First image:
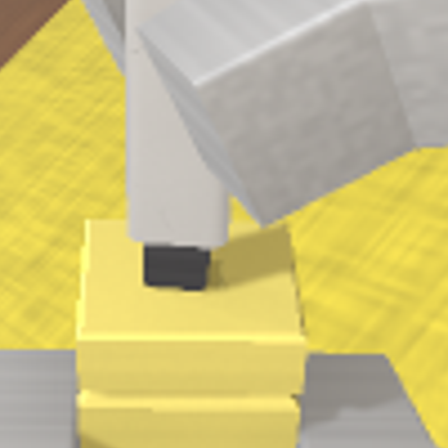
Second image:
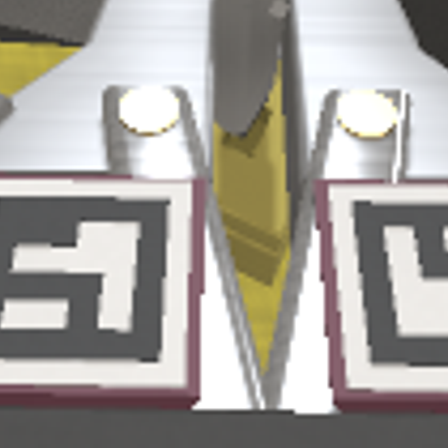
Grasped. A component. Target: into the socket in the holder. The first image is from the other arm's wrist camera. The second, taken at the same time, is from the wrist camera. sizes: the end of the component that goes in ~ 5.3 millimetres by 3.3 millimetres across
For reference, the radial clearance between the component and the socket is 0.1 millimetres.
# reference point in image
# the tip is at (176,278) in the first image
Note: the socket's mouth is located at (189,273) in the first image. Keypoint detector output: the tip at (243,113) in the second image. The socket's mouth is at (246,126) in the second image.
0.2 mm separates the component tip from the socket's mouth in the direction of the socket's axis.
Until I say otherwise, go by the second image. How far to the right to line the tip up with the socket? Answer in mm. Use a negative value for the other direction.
0.5
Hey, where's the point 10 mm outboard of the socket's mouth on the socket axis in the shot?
(249,93)
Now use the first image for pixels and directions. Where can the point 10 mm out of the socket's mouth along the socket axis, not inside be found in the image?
(192,174)
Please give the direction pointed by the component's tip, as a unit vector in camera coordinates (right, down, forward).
[0.00, 0.84, 0.55]
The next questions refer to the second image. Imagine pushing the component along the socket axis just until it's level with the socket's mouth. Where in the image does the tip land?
(243,114)
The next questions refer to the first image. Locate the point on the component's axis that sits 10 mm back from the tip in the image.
(179,179)
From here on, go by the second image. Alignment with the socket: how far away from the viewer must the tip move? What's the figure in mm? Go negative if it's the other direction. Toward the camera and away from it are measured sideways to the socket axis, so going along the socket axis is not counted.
-1.3
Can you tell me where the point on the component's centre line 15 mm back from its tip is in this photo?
(247,60)
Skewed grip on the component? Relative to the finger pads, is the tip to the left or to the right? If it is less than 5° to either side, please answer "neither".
neither
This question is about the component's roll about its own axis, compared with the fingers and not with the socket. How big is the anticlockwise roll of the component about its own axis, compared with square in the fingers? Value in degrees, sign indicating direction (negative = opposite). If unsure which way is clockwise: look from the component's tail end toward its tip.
-32
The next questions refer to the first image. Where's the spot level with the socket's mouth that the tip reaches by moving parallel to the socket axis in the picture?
(176,280)
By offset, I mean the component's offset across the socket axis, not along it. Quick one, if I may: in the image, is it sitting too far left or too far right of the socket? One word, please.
left
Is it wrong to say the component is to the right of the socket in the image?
Yes
